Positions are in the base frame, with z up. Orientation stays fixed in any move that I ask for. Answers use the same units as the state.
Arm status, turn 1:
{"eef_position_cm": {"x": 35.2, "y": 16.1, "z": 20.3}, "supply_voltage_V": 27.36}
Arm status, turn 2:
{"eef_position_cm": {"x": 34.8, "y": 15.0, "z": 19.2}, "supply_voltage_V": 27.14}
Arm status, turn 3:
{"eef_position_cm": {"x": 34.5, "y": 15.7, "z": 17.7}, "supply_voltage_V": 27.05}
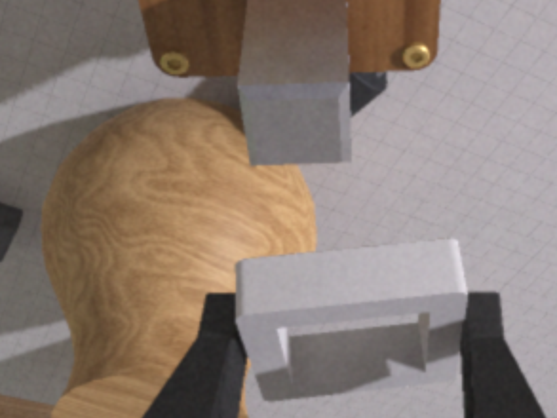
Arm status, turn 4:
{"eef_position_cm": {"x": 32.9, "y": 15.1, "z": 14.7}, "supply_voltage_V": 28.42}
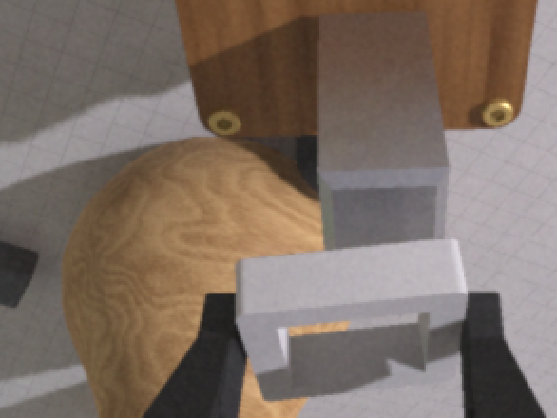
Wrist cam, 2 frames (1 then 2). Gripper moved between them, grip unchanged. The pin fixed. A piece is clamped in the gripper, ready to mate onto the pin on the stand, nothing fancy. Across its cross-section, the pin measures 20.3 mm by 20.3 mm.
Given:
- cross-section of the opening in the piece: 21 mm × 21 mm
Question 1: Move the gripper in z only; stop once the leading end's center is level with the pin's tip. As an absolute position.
{"x": 32.9, "y": 15.1, "z": 13.4}
